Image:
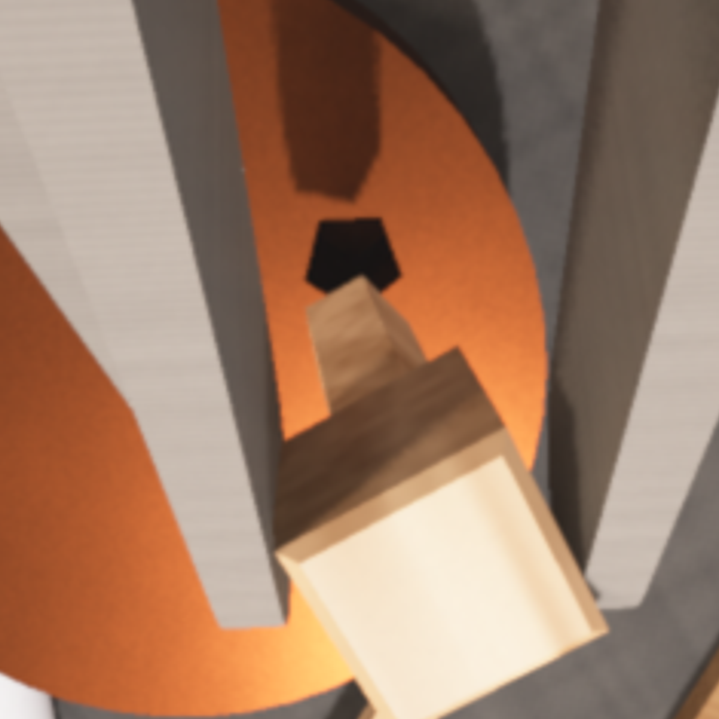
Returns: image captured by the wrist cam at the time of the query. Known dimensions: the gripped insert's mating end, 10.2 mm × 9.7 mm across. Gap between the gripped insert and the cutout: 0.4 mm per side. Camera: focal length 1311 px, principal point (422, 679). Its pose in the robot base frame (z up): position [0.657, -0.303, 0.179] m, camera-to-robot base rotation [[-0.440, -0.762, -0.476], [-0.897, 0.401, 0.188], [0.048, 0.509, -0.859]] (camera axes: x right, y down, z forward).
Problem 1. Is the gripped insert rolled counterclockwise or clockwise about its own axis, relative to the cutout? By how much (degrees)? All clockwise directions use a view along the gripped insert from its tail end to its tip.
25° counterclockwise

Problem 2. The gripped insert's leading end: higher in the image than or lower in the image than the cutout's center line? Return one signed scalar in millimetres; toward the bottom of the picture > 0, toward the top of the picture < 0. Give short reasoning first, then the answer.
Tip at (354, 329), cutout at (352, 262)
Gap along the axis ≈ 19.8 mm
Pushed straight in, it lands at (353, 279)
Its miss has a component of 17.6 px toward the bottom of the picture
Scale that way ≈ 9.15 px/mm
Offset = 17.6 / 9.15 = 1.9 mm
=> 1.9

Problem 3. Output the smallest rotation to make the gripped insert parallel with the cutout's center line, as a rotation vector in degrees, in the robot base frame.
[-5, 1, 0]

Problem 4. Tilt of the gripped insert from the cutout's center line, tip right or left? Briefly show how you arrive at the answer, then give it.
Tip at (354, 329)
50 mm back along its center line: (424, 527)
If it were straight, that would be at (356, 541)
The difference has a component of 68.5 px right
At about 15.15 px/mm, that's 68.5 / 15.15 = 4.5 mm
Its tail end leans asin(4.5 / 50) = 5° that way, so its tip points left
=> left

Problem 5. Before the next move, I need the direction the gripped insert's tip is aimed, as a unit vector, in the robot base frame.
[0.03, 0.09, -1.00]

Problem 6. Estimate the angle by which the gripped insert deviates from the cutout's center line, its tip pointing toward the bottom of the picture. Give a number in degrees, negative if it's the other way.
1

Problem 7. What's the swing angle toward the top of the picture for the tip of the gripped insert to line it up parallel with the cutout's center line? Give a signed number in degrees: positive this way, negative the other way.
1

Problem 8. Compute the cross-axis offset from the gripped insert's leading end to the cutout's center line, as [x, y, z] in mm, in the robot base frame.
[1.8, -0.8, 0.0]

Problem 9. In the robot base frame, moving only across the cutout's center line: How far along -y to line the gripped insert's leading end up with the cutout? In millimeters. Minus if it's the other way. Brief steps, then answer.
Move right ≈ -0.1 mm, along [-0.44, -0.90, 0.00]
Move toward the bottom of the picture ≈ -1.9 mm, along [-0.90, 0.44, 0.00]
y: -0.1 × -0.9 + -1.9 × 0.44 = -0.7 mm
=> 0.7
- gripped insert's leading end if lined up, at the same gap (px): (353, 310)
